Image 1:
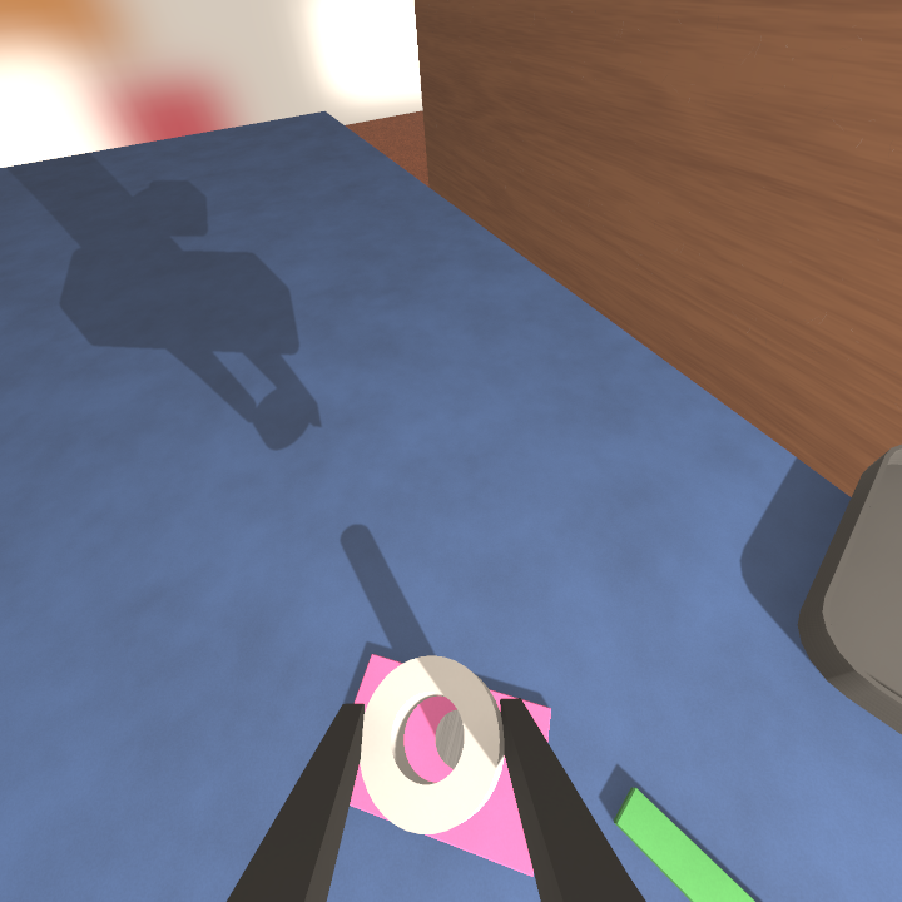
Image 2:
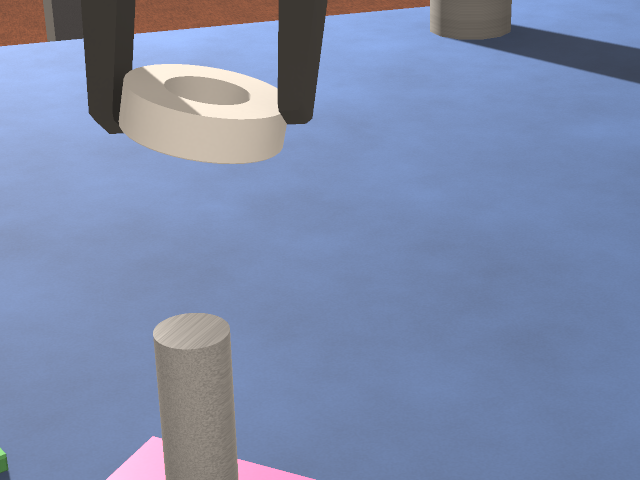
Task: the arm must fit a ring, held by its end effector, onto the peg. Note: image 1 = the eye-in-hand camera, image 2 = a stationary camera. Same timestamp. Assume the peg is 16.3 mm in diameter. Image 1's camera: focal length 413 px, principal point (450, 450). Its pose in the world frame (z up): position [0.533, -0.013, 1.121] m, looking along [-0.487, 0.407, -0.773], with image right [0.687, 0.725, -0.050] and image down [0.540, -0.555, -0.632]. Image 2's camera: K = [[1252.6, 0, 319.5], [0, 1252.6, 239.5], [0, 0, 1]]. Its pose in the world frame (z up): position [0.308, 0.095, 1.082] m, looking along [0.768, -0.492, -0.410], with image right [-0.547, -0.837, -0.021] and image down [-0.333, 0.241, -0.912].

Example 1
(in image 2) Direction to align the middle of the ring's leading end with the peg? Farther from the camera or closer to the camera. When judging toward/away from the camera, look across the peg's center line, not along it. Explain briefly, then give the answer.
Bottom at (201, 133), peg at (191, 330)
Gap along the axis ≈ 43.1 mm
Pushed straight on, it lands at (213, 325)
Its miss has a component of 3.9 px farther from the camera
Scale that way ≈ 2.21 px/mm
Offset = 3.9 / 2.21 = 1.8 mm
Answer: Closer

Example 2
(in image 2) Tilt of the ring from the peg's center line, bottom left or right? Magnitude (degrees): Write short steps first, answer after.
Bottom at (201, 133)
10 mm back along its center line: (208, 85)
If it were straight, that would be at (198, 85)
The difference has a component of 10.0 px right
At about 5.12 px/mm, that's 10.0 / 5.12 = 2.0 mm
Its tail end leans asin(2.0 / 10) = 12° that way, so its bottom points left
Answer: Left, 12 degrees

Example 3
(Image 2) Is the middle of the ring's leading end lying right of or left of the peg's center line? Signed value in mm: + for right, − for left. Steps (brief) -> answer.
Bottom at (201, 133), peg at (191, 330)
Gap along the axis ≈ 43.1 mm
Pushed straight on, it lands at (213, 325)
Its miss has a component of 22.3 px right
Scale that way ≈ 4.73 px/mm
Offset = 22.3 / 4.73 = 4.7 mm
Answer: 4.7
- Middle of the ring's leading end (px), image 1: (437, 737)
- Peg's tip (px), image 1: (459, 738)
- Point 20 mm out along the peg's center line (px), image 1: (457, 731)
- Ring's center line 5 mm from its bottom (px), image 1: (432, 736)
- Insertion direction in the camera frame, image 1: [0.05, 0.63, 0.77]
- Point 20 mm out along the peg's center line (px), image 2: (185, 244)
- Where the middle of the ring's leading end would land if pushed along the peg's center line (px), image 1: (447, 749)

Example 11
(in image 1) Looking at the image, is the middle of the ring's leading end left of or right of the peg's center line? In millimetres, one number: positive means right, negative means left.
-4.0
